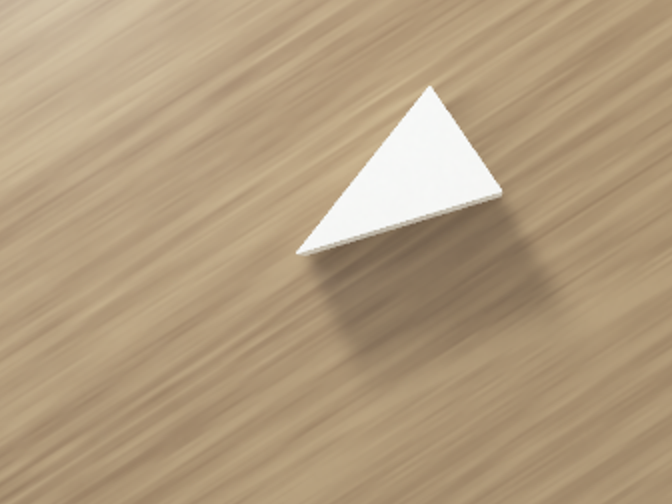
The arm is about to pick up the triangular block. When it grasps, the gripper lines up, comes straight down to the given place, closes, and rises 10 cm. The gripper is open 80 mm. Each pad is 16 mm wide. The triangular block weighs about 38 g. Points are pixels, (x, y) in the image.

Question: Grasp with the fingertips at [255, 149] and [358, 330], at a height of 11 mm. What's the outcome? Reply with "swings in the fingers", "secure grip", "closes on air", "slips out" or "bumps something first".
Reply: secure grip
